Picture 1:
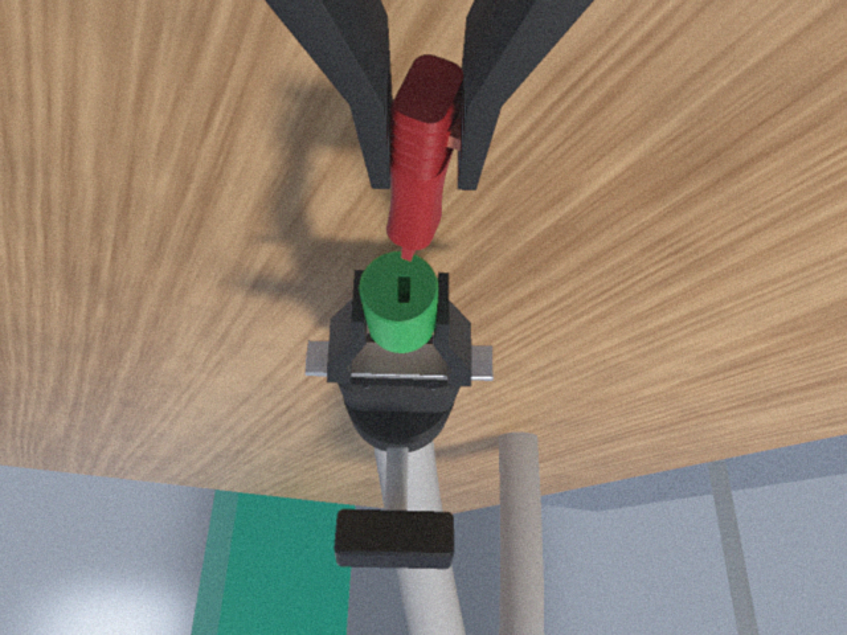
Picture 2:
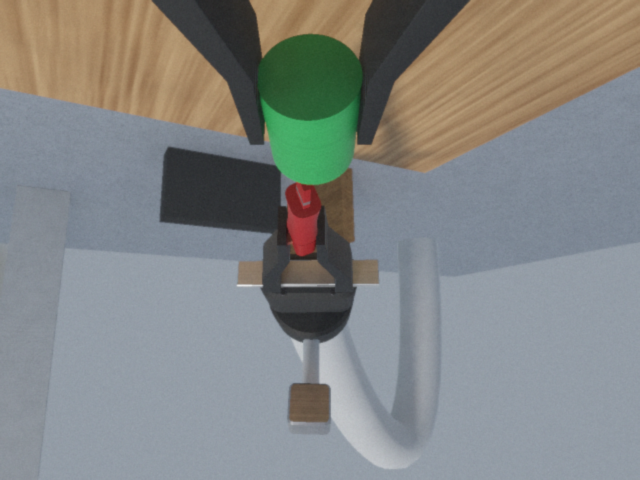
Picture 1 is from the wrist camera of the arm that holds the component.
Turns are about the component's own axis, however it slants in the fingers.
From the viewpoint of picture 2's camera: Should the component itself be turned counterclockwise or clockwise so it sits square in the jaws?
Clockwise
